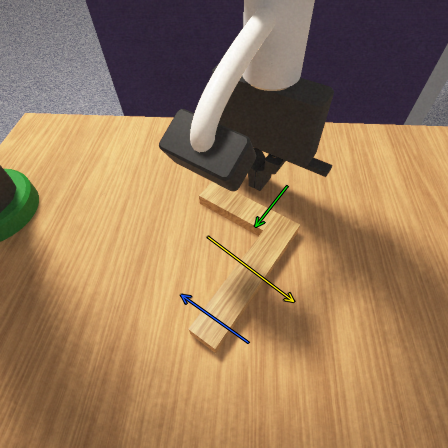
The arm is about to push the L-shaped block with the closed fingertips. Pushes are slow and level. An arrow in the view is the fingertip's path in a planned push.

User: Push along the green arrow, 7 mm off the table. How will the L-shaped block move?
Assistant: It slides along with almost no turn.
